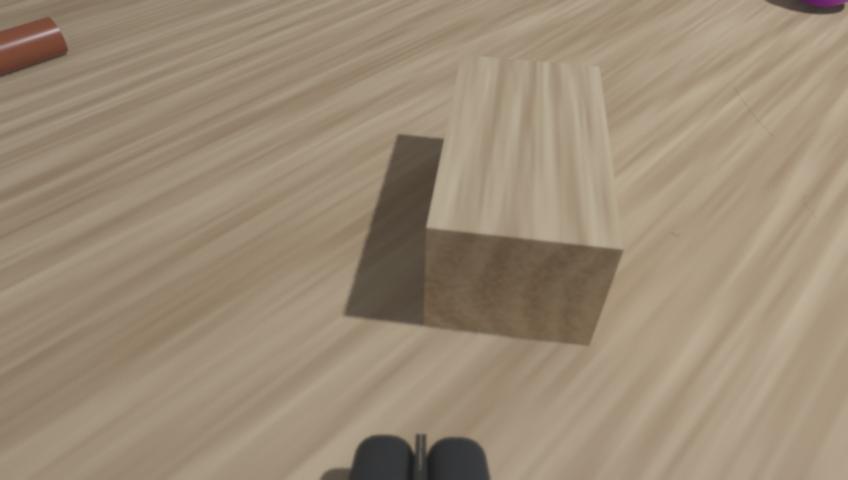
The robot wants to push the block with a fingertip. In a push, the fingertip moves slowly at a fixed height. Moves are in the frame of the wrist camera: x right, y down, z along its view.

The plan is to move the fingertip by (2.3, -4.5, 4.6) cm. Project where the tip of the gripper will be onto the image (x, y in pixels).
(499, 248)

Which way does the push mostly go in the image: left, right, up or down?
up

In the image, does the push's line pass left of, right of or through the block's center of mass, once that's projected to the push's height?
Through it

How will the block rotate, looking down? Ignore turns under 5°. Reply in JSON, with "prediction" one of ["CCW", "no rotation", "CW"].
{"prediction": "no rotation"}
